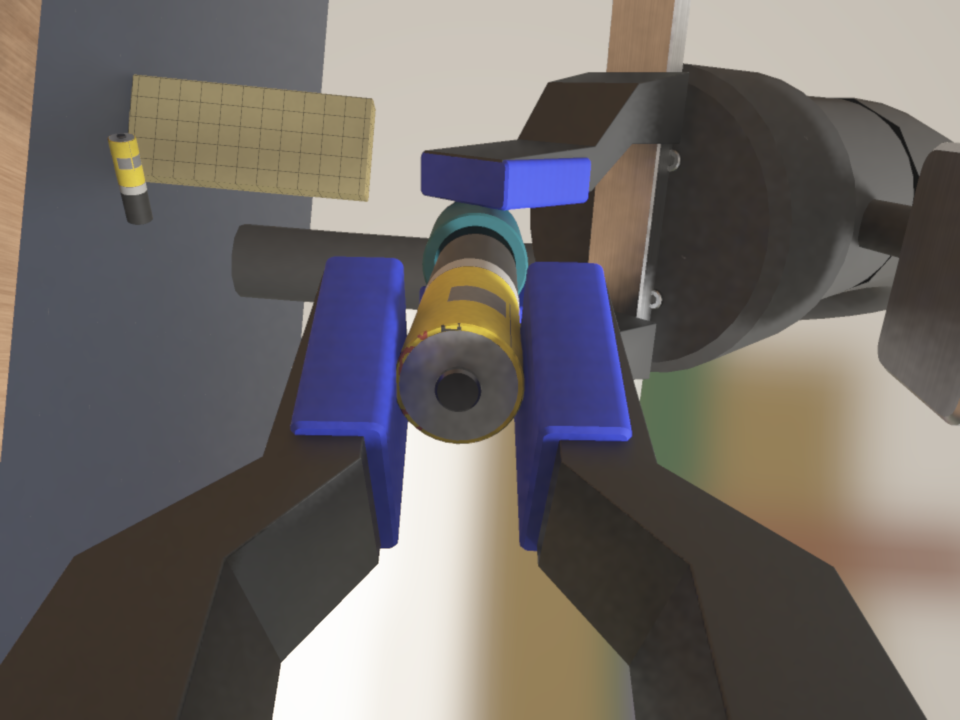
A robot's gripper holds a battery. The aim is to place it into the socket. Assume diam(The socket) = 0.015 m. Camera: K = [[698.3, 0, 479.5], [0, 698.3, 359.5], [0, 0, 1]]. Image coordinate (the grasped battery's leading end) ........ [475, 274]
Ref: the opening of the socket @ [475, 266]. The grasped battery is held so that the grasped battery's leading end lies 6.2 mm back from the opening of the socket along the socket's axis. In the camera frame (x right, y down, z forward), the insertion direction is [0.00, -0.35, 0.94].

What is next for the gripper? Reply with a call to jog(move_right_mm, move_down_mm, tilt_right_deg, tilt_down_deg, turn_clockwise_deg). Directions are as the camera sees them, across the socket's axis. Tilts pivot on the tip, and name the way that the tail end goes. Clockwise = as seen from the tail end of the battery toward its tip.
jog(-0.2, 0.0, 2, -1, 0)
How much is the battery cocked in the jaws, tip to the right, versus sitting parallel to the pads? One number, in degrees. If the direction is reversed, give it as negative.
3
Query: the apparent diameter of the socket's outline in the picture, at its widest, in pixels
82
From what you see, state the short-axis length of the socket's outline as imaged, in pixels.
80
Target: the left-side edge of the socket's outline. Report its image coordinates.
[434, 266]
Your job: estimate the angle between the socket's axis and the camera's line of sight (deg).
13
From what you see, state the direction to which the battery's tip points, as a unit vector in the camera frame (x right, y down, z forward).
[0.03, -0.36, 0.93]
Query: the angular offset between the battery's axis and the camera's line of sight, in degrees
14
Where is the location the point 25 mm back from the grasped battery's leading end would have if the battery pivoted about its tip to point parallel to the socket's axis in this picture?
[474, 315]
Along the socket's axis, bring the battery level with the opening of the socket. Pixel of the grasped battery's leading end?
[475, 266]
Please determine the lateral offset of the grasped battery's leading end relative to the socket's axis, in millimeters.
0
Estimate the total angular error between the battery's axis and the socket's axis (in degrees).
2
